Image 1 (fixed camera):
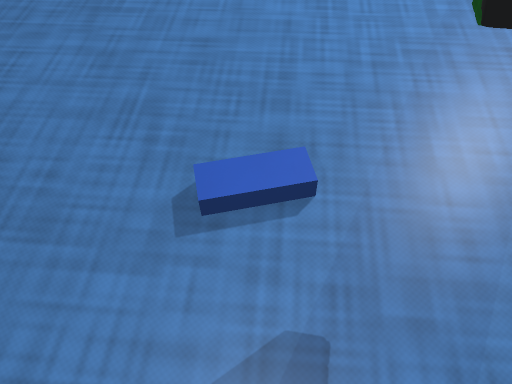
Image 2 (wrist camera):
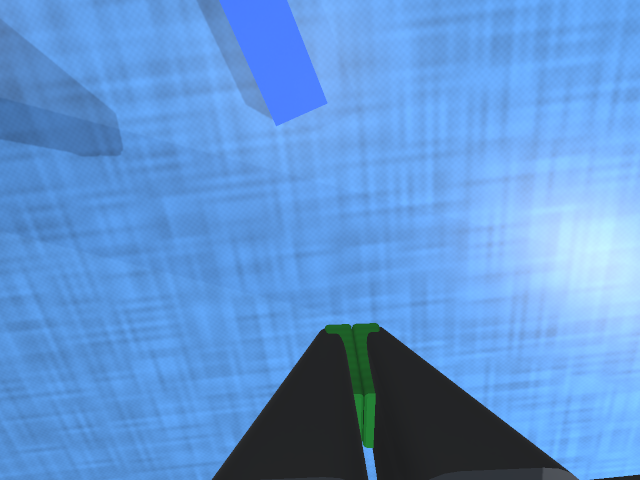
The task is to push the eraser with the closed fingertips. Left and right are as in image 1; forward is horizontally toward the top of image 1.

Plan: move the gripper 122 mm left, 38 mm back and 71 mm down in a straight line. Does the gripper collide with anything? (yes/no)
no
